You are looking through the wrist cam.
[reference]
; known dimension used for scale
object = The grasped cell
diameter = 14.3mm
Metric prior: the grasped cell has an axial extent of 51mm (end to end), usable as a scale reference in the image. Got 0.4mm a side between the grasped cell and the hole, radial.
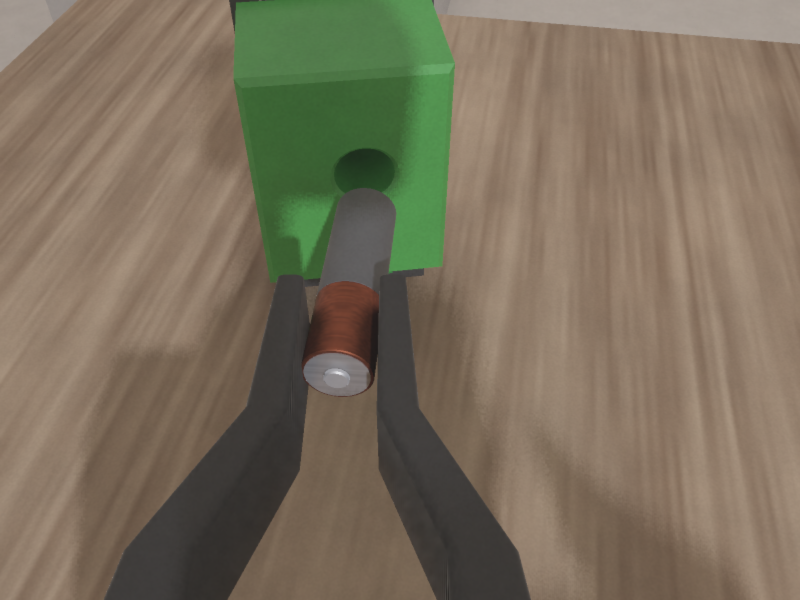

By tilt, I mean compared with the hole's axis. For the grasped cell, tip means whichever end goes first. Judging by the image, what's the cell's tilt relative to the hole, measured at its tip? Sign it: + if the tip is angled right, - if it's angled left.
12°
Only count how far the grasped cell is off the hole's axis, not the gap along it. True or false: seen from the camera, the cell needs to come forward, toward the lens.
True
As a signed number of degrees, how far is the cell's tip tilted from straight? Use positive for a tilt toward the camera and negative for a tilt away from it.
-3°
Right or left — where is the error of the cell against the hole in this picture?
Left
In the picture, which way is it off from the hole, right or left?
left
